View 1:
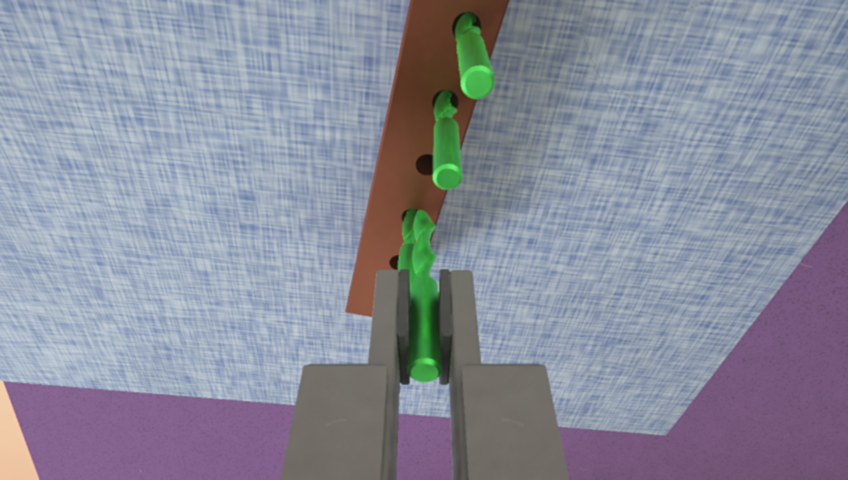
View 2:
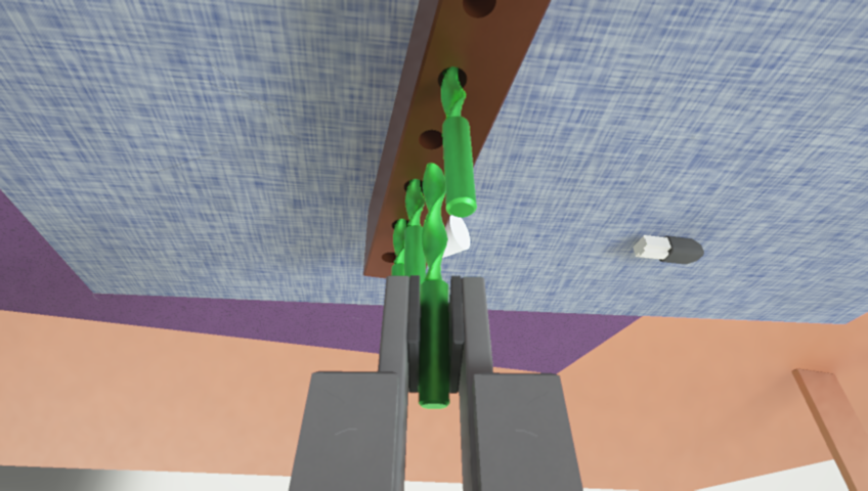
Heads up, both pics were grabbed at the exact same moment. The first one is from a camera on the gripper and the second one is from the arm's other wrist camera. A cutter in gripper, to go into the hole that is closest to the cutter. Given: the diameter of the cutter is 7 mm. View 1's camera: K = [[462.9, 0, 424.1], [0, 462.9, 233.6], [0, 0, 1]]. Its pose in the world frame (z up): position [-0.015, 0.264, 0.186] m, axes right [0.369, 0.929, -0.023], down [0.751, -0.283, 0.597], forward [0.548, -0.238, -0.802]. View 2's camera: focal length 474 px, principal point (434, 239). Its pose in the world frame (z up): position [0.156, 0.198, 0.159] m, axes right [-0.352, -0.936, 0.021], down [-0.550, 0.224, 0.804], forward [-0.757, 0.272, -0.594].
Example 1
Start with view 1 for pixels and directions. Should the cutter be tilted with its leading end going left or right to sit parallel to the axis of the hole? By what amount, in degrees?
right, 1 degree

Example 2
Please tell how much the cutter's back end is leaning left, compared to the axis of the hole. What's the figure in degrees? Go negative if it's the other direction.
-1

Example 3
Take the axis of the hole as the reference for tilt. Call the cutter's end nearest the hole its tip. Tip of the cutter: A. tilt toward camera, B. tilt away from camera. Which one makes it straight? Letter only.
A

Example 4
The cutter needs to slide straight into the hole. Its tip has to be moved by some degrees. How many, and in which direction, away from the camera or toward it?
6 degrees, toward the camera.

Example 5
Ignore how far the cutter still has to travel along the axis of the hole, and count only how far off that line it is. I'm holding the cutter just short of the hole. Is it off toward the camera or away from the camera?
It's off away from the camera.

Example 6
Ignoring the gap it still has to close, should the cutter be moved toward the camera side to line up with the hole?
Yes
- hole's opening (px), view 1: (427, 165)
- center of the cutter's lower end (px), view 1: (424, 217)
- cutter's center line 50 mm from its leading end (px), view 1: (424, 321)
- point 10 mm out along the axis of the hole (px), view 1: (426, 179)
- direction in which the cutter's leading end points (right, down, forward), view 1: [0.00, -0.52, 0.86]
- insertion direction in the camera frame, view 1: [0.02, -0.60, 0.80]
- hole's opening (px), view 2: (431, 139)
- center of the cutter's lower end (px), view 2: (435, 169)
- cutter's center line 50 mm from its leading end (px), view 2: (434, 337)
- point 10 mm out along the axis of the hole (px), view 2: (432, 161)
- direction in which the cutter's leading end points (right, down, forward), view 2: [0.00, -0.86, 0.51]
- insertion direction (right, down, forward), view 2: [-0.02, -0.80, 0.59]
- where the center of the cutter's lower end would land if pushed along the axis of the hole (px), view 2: (433, 120)
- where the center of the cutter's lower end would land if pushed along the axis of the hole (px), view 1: (425, 184)
